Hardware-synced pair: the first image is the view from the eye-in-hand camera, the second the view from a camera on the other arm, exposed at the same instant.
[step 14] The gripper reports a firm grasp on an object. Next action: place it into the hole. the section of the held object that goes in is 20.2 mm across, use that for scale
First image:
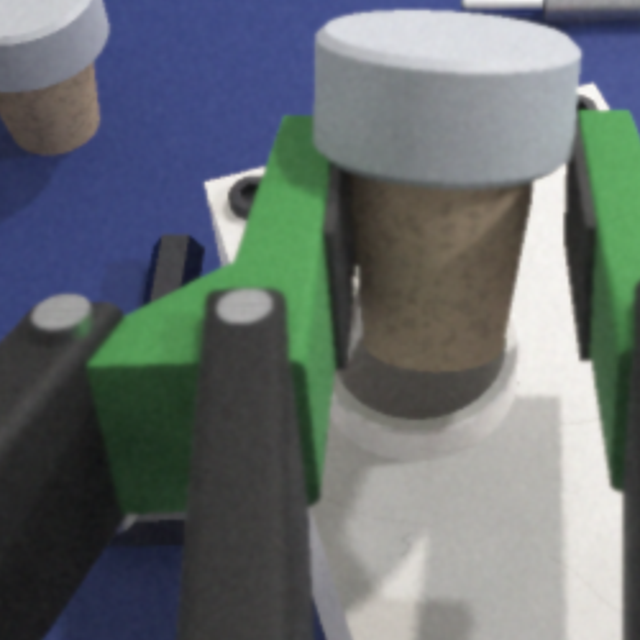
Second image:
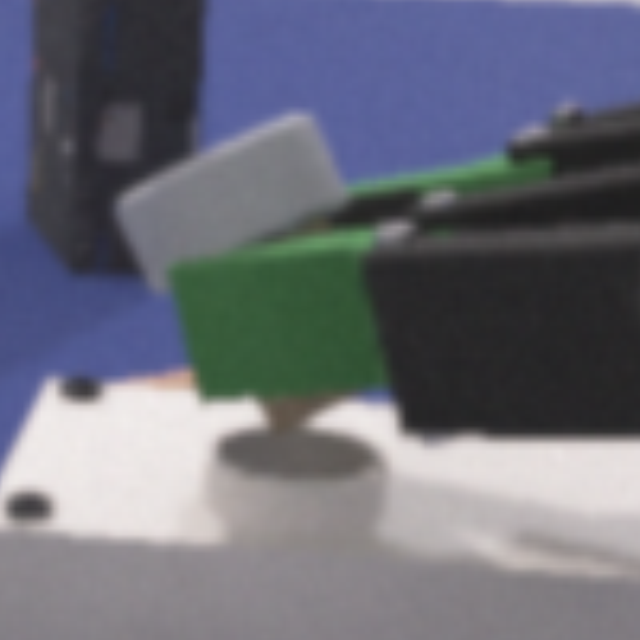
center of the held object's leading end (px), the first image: (434, 340)
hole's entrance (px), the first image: (419, 342)
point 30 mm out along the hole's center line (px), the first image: (418, 184)
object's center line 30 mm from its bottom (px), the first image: (447, 87)
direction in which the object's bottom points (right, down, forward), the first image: [-0.08, 0.95, 0.30]
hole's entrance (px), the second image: (295, 451)
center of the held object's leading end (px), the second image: (330, 407)
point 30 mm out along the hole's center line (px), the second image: (309, 228)
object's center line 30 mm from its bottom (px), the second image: (230, 199)
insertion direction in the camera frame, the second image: [-0.05, 0.97, 0.24]
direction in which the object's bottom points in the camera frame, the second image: [0.43, 0.90, -0.05]
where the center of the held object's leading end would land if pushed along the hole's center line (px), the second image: (327, 453)
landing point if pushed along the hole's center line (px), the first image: (433, 368)
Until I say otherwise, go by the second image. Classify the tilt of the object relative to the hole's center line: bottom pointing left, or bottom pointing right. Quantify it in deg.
right, 29°
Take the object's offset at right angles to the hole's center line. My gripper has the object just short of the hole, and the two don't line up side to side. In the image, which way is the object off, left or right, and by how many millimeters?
Right, 4.2 mm
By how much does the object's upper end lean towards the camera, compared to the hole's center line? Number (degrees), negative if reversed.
-16
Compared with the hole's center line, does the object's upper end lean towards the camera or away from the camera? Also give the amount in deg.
away, 16°
